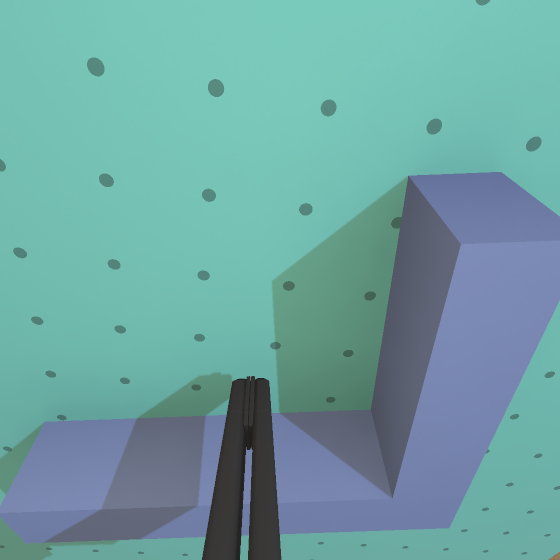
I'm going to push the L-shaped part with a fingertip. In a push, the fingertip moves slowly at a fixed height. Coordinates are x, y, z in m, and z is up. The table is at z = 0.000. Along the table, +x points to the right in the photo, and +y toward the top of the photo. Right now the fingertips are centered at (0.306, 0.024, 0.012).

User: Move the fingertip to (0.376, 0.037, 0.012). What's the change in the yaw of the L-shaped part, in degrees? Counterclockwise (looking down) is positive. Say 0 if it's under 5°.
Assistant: -7

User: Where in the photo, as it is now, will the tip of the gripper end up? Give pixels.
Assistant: (478, 357)

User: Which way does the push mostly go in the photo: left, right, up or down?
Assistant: right
